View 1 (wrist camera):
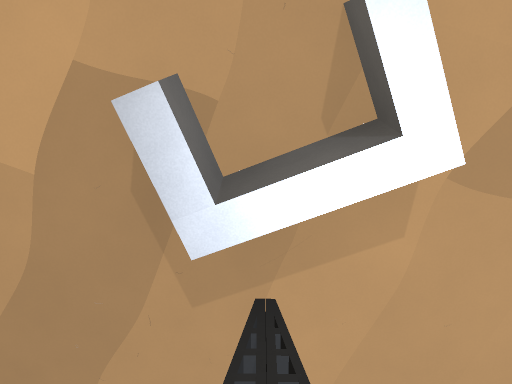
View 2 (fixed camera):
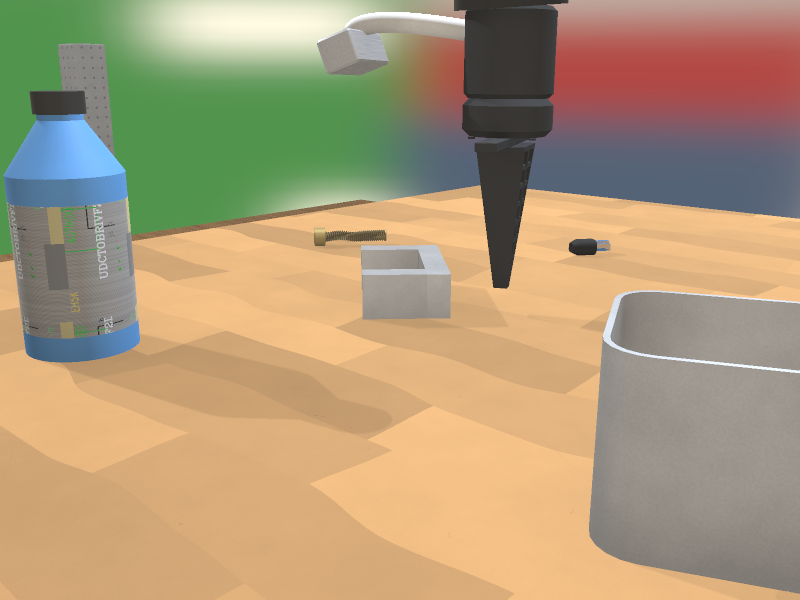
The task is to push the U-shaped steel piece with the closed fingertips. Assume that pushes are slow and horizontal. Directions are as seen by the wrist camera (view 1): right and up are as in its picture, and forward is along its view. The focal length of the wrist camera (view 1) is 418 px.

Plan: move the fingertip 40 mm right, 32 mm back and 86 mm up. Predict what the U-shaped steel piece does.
It slides, and turns counterclockwise by about 25° (seen from above).

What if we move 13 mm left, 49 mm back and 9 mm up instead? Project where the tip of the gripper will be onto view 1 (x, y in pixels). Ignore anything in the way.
(226, 323)

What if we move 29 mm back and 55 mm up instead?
(266, 174)

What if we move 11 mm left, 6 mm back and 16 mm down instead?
(239, 352)

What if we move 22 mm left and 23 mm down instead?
(211, 364)

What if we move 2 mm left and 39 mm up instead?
(260, 215)

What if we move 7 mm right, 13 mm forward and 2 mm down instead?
(279, 305)
